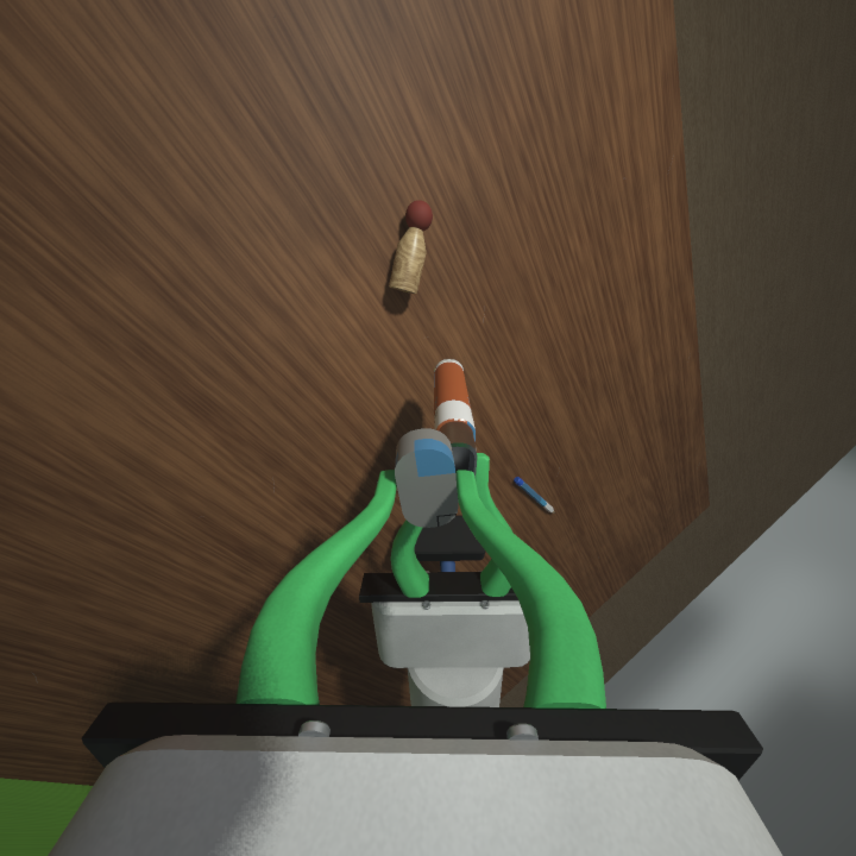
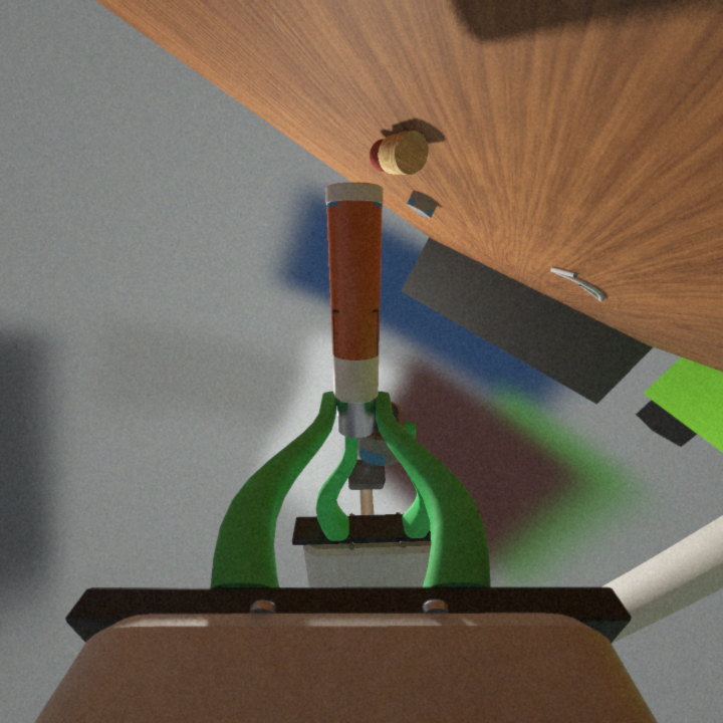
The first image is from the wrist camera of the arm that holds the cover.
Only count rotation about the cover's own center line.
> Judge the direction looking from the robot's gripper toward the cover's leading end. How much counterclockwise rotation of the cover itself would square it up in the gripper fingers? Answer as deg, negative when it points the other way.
-6
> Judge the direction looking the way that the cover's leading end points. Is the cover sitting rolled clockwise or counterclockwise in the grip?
Counterclockwise
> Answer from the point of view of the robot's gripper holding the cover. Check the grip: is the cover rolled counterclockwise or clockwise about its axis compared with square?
Counterclockwise
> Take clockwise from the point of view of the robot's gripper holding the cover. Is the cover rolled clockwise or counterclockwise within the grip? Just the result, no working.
Counterclockwise
